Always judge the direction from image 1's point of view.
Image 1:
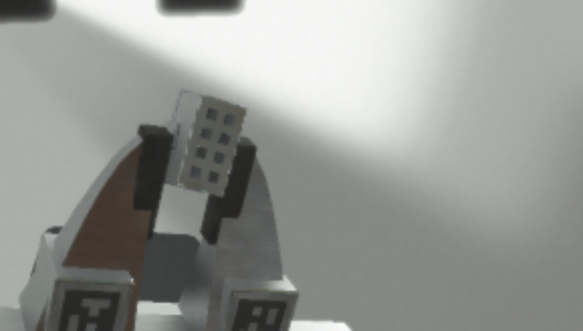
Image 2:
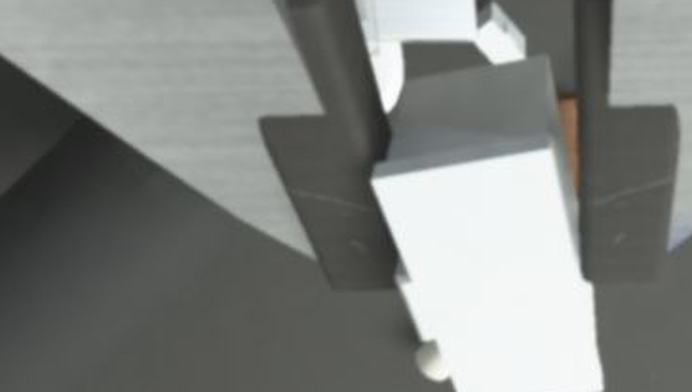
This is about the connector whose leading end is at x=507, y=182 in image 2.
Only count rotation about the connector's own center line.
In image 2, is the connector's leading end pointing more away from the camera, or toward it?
Away
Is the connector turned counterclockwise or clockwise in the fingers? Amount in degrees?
8.7° clockwise
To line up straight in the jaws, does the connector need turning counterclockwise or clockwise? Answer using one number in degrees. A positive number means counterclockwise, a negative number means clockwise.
8.7
